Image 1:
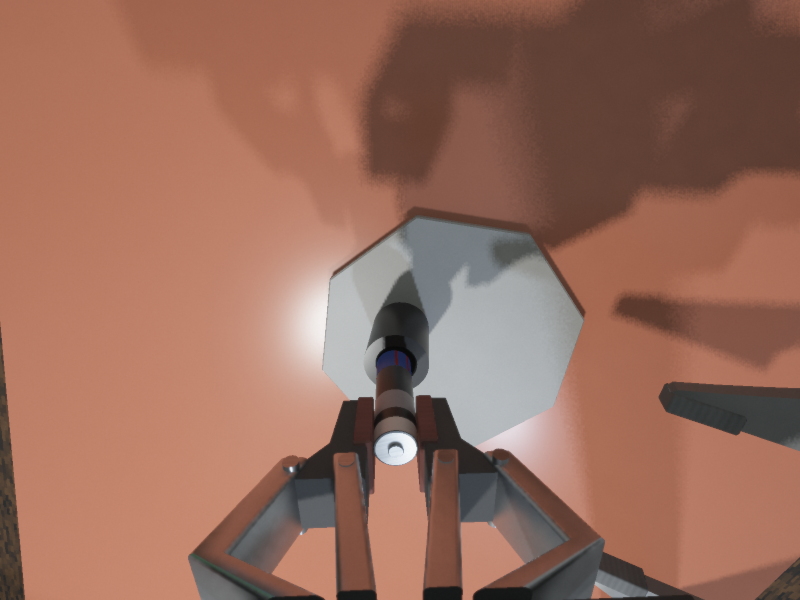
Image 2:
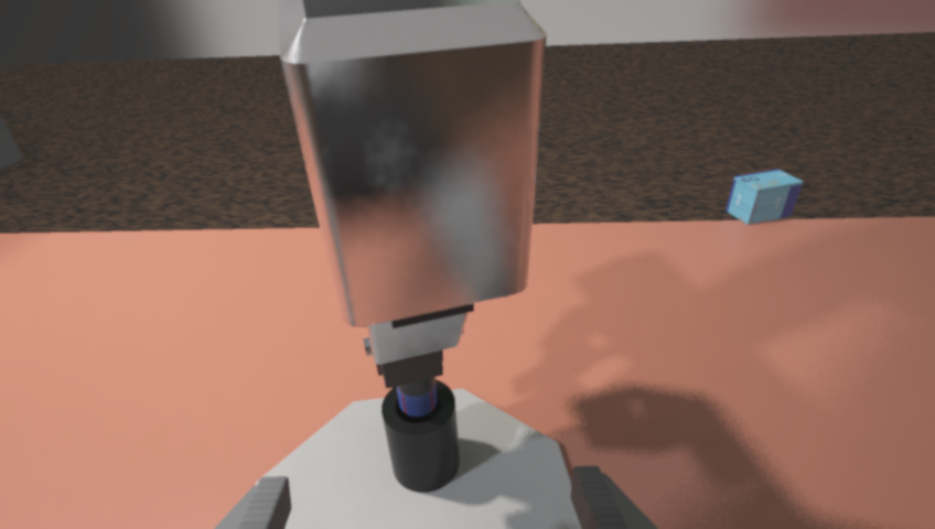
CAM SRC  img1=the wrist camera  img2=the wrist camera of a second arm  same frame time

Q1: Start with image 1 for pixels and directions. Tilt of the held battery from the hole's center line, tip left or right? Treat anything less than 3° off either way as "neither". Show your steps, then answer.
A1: Tip at [393, 364]
50 mm back along its center line: [395, 449]
If it were straight, that would be at [381, 449]
The difference has a component of 14.1 px right
At about 3.19 px/mm, that's 14.1 / 3.19 = 4.4 mm
Its back end leans asin(4.4 / 50) = 5° that way, so its tip points left
Answer: Left

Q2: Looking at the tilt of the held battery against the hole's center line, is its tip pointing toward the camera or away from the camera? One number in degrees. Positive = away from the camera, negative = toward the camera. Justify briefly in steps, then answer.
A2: If it were straight, the held battery would be seen about 32° from end-on
It's seen about 32° from end-on
Its back end leans 32 - 32 = 0°
Answer: 0
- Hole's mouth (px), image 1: [396, 364]
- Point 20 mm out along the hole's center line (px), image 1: [392, 391]
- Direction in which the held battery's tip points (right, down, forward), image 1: [-0.03, -0.38, 0.92]
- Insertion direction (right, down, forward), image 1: [0.06, -0.38, 0.92]
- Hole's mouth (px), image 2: [418, 404]
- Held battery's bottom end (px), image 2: [418, 400]
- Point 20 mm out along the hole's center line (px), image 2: [413, 366]
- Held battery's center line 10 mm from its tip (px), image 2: [416, 384]
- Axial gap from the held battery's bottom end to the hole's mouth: 0.7 mm
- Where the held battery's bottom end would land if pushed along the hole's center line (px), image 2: [418, 402]
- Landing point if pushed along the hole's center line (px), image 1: [393, 363]
